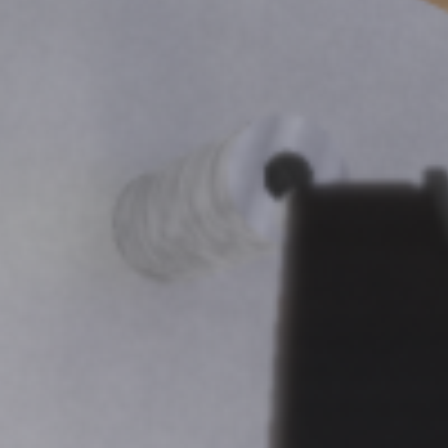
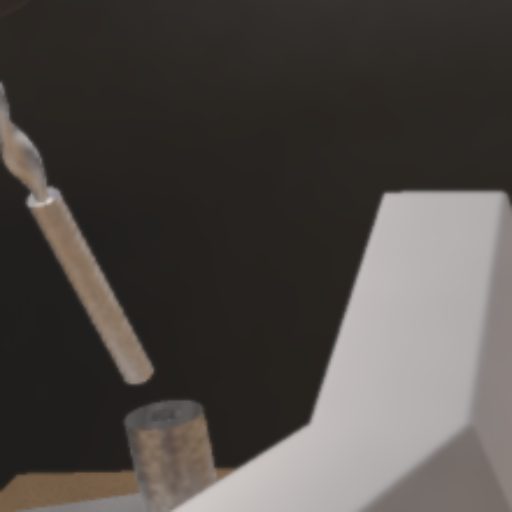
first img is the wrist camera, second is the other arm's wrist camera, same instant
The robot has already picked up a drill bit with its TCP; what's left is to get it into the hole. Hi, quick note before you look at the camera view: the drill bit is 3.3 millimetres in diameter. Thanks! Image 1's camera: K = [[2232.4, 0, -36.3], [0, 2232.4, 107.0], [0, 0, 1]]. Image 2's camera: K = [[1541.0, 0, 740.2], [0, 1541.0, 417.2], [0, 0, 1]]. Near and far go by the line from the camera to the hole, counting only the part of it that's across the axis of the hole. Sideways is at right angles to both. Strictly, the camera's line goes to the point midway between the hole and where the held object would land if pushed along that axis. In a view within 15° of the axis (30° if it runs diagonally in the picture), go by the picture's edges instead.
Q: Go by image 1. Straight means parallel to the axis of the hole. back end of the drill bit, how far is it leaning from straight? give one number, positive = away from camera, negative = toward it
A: -20°
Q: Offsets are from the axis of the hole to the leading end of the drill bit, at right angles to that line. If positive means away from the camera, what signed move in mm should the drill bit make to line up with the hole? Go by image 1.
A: +3.8 mm
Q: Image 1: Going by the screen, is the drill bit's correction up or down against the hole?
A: The correction is up on the screen.
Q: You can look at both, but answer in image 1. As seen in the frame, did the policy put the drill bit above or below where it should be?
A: Below
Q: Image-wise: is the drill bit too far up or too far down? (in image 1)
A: Too far down
